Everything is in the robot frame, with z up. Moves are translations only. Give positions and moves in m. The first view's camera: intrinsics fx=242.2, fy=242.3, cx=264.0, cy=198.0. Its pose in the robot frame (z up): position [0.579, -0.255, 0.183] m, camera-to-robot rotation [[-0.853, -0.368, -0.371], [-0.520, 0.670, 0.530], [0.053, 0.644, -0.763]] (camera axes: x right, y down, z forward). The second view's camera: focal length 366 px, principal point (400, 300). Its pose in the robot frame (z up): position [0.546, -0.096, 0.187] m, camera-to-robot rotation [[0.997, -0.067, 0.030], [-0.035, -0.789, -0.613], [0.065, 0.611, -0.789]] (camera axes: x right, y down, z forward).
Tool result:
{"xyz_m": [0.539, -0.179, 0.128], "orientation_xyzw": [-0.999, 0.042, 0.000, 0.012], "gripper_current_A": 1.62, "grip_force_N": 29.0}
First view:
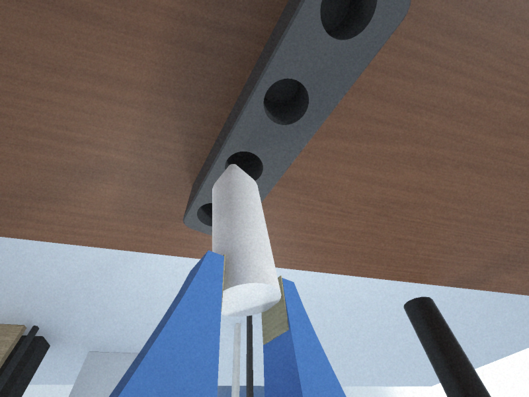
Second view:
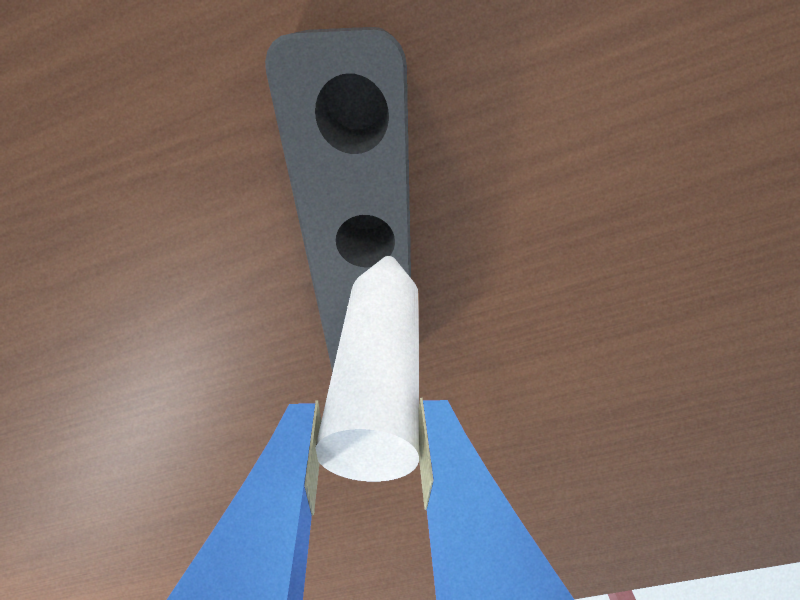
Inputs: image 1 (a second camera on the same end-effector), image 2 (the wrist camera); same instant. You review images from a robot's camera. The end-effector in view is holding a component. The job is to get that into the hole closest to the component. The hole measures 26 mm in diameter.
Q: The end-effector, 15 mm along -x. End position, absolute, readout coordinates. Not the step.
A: [0.524, -0.179, 0.128]
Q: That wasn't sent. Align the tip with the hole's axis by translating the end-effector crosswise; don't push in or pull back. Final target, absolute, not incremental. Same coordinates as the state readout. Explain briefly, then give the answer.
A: Now at [0.539, -0.179, 0.128]
Move by [-0.010, 0.004, 0.000]
x: 0.539 - 0.010 = 0.529
y: -0.179 + 0.004 = -0.175
z: 0.128 + 0.000 = 0.128
Answer: [0.529, -0.175, 0.128]
